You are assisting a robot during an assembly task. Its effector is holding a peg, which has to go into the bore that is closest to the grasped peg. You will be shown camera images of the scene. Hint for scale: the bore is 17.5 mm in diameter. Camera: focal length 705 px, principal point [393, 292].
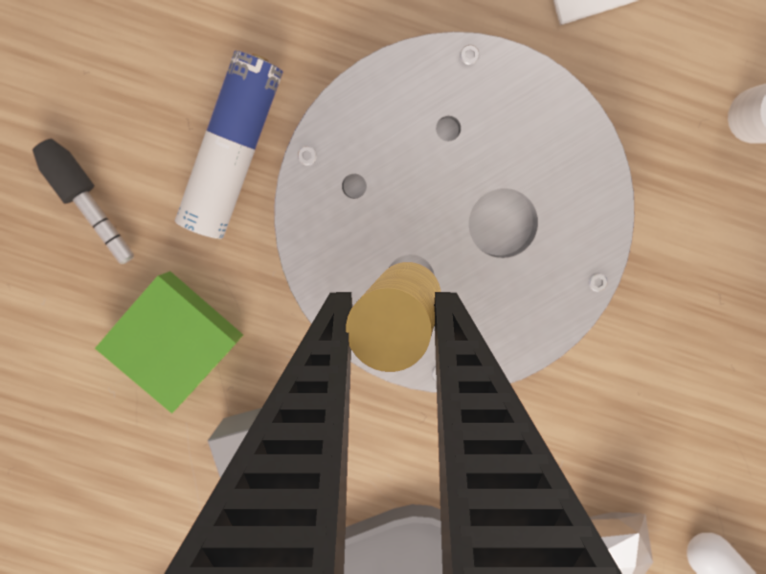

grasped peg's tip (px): [407, 295]
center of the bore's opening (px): [410, 279]
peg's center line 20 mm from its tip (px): [399, 310]
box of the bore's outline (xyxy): [385, 254, 434, 303]
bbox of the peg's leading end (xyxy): [375, 262, 441, 327]
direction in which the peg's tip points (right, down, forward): [0.12, -0.17, 0.98]
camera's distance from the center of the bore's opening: 25.2 cm
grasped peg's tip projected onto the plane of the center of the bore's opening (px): [403, 261]
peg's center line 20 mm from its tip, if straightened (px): [409, 309]
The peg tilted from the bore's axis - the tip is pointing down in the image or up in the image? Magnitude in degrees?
1 deg up
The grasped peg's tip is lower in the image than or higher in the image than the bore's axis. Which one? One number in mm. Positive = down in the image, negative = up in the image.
-6.3
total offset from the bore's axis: 6.7 mm
